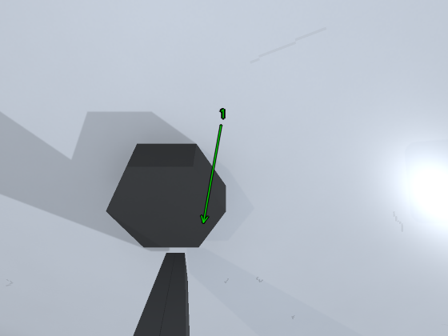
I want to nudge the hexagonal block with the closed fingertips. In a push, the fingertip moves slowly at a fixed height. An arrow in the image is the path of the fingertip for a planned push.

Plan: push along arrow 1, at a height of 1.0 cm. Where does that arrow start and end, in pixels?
From [221, 125] to [203, 222]

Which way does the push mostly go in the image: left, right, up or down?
down

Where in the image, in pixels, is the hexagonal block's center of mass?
[169, 197]

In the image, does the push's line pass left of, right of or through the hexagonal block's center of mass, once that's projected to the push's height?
Right of it

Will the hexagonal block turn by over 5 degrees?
Yes
